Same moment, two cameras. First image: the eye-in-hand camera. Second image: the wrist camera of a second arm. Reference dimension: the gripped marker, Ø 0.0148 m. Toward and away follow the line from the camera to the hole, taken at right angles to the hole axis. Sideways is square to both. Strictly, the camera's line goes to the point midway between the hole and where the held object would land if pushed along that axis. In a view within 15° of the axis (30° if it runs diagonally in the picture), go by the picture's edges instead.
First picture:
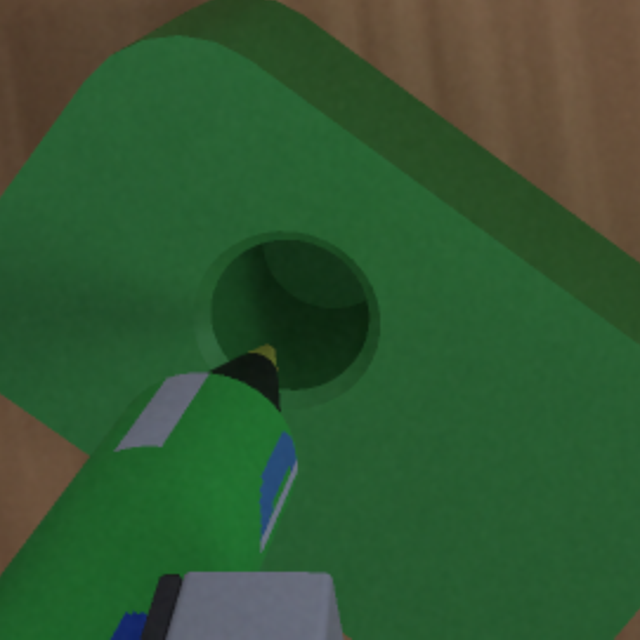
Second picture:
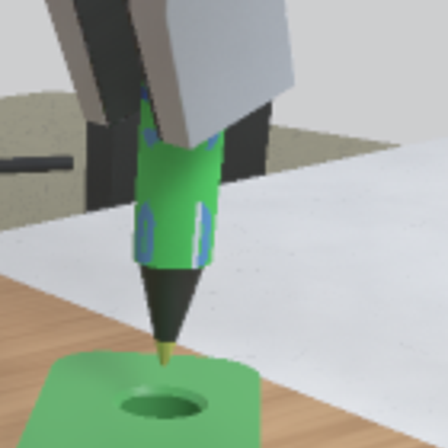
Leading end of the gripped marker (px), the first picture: (267, 352)
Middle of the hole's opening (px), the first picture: (286, 321)
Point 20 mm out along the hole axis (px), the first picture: (229, 421)
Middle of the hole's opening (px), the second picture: (160, 401)
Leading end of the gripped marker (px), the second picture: (163, 364)
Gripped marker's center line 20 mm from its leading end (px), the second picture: (172, 257)
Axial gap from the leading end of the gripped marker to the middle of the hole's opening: 7 mm
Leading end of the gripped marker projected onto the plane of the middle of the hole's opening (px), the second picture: (161, 401)
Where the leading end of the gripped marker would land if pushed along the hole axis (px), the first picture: (285, 319)
